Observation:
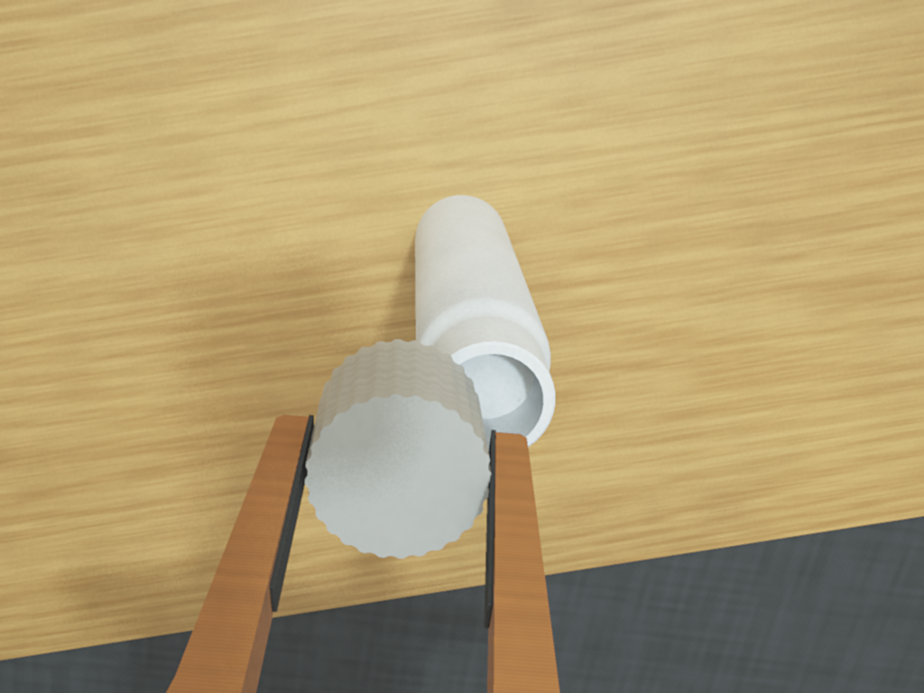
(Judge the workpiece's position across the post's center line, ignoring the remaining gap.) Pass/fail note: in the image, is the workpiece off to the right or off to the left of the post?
Off to the left

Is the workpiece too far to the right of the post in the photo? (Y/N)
N
